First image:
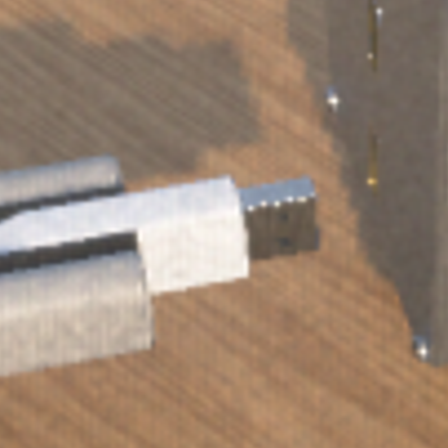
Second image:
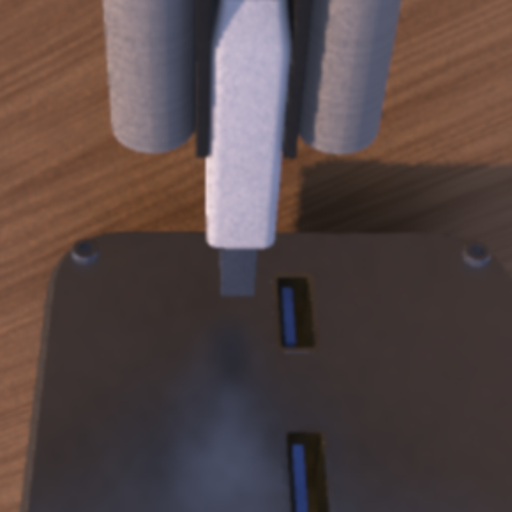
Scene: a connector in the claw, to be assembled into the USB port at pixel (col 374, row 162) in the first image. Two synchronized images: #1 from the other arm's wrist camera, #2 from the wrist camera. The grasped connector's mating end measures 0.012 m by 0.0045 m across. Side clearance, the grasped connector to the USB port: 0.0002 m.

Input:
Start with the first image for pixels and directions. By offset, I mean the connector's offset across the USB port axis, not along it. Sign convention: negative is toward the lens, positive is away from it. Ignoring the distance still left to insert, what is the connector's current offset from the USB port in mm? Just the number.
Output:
-6.5
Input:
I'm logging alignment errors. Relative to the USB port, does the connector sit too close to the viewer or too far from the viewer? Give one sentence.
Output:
It sits too close to the viewer.
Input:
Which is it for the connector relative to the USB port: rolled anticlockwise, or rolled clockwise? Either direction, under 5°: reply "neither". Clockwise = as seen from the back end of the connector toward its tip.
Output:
neither
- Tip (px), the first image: (315, 213)
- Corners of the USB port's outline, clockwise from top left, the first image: (370, 122), (377, 143), (377, 201), (370, 181)
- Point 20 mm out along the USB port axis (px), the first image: (253, 183)
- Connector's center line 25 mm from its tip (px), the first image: (159, 241)
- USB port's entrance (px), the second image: (295, 311)
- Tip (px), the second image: (236, 261)
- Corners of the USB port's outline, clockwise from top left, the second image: (276, 277), (309, 277), (315, 348), (280, 347)
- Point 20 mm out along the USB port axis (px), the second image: (305, 223)
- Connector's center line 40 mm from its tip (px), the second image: (247, 41)
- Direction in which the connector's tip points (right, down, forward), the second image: [0.00, 0.70, 0.71]
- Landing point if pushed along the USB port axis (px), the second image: (233, 311)
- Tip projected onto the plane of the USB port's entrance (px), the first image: (388, 200)
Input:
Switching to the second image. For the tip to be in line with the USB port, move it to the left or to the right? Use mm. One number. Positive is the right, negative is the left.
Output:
8.9
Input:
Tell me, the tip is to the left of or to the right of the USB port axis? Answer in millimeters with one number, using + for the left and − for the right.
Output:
8.9
